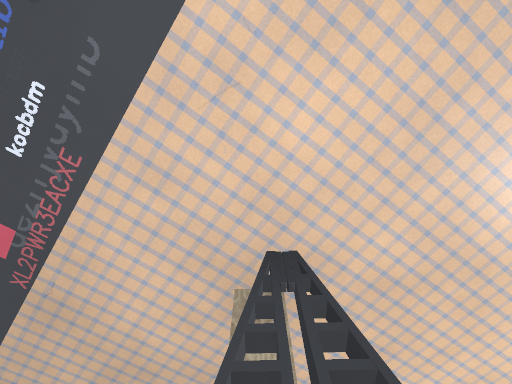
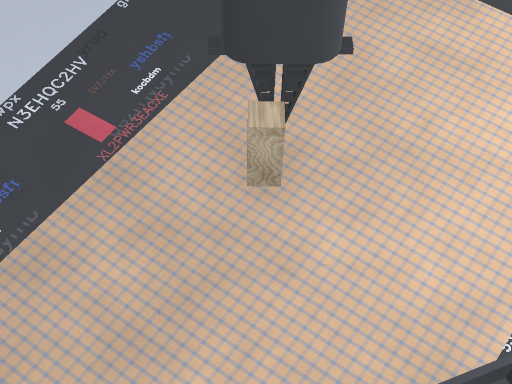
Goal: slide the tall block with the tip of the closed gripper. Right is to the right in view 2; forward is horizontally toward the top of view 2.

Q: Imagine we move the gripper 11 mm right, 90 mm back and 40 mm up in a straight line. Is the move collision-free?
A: No
